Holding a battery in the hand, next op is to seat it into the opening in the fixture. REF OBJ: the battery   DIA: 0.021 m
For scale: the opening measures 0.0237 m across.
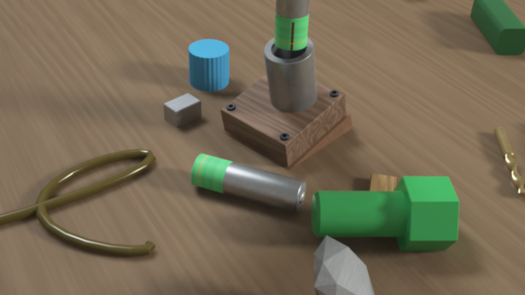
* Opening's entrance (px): (288, 48)
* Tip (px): (290, 43)
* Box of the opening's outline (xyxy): [270, 37, 306, 59]
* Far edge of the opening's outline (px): (287, 37)
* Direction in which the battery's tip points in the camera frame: [-0.03, 0.83, 0.56]
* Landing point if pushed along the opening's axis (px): (291, 50)
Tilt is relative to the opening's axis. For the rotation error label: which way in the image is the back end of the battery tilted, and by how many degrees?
Right, 8.0°
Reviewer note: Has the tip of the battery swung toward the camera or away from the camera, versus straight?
The tip has swung 11.1° toward the camera.
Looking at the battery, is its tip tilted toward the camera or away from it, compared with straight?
toward
